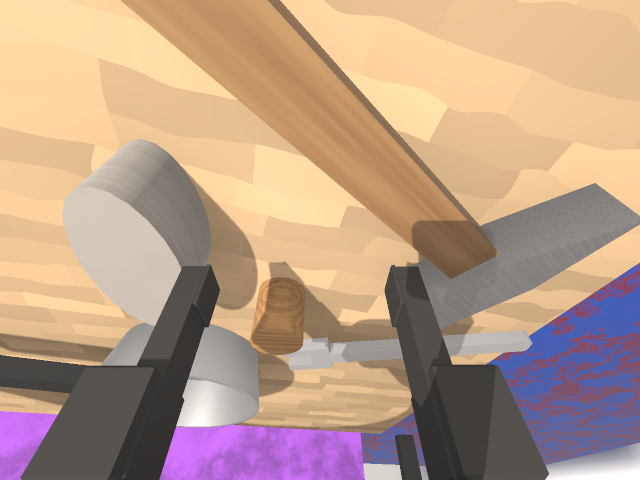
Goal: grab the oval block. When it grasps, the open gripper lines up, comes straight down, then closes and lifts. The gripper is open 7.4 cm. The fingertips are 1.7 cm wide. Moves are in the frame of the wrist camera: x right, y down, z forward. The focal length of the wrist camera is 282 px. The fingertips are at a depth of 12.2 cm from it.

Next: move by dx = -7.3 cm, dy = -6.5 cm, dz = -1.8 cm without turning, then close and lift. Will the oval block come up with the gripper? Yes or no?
No

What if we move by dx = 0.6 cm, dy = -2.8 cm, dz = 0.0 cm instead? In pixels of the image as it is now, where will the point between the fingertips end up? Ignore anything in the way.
(316, 212)

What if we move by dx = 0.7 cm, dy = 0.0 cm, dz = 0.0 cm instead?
(317, 277)

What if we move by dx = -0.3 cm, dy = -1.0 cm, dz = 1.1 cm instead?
(296, 253)
